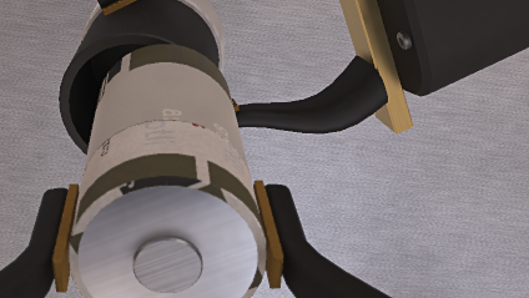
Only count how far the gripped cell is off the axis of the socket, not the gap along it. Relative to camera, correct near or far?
Far

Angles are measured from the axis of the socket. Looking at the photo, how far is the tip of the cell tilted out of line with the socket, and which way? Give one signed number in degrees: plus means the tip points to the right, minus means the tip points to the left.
-5°

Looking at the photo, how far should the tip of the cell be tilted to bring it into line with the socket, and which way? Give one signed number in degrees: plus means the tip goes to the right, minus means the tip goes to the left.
5°

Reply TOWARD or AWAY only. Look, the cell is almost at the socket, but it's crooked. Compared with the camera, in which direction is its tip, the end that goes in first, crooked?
AWAY

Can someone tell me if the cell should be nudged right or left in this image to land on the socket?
It should be nudged left.

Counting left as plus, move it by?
7 mm
